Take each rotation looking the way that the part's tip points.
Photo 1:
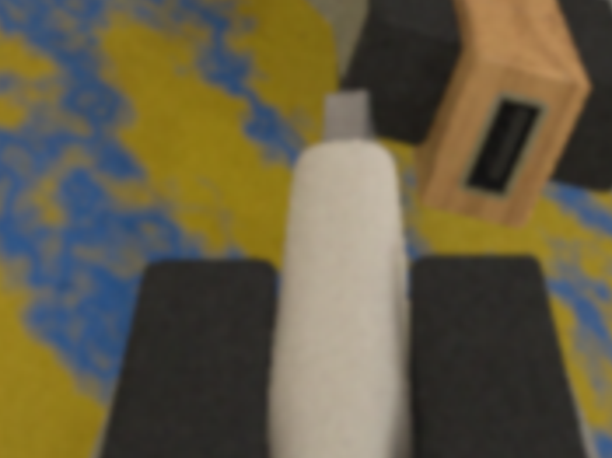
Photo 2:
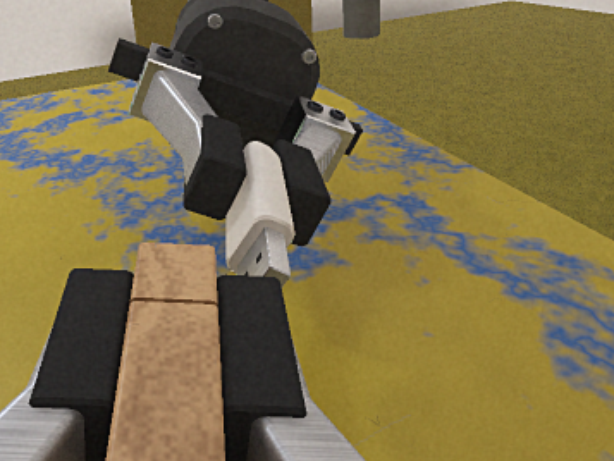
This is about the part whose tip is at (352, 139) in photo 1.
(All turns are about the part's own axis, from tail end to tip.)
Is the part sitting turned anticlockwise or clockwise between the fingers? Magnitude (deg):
Anticlockwise, 6.2°
